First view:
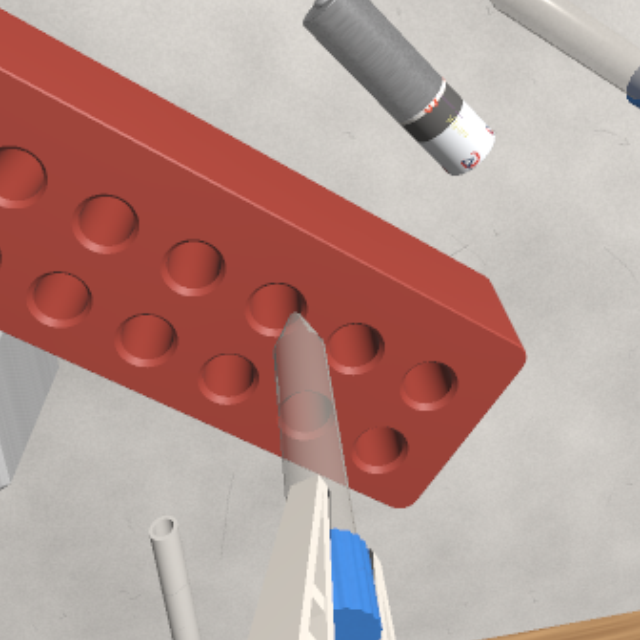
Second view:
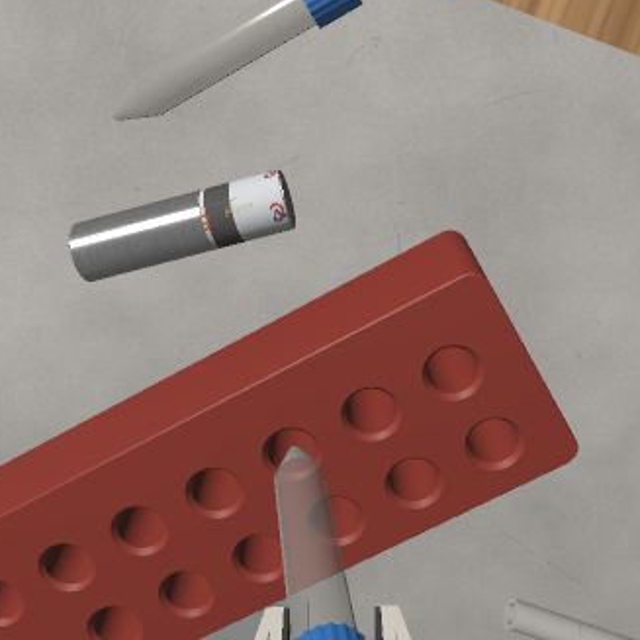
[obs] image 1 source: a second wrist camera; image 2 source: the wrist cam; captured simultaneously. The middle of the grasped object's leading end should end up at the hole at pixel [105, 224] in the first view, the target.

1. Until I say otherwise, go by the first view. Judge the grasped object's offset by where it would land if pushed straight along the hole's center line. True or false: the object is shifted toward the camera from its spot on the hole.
False
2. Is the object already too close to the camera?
No
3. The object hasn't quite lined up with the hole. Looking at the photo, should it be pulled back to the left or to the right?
It should be pulled back to the left.
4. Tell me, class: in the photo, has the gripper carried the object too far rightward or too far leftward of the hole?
It has carried it too far rightward.
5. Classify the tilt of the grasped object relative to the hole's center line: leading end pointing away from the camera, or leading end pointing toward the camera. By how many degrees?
Toward, 6°
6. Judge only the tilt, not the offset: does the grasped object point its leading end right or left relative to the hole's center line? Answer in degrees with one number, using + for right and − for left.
-5
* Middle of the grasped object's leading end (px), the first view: [295, 317]
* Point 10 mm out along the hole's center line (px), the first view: [93, 250]
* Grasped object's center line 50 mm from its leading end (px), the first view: [325, 559]
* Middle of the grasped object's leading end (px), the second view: [295, 451]
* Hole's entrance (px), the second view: [139, 530]
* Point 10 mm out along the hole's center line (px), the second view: [128, 564]
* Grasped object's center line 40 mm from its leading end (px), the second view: [319, 604]
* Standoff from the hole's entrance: 4 mm
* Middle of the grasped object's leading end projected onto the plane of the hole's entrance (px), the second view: [295, 438]
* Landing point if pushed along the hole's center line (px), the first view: [294, 304]
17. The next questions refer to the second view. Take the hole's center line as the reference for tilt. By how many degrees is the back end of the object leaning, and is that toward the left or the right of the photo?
8°, toward the right.
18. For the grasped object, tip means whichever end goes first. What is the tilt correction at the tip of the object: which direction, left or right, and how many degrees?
Right, 8°
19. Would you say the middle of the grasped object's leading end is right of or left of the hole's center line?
Right
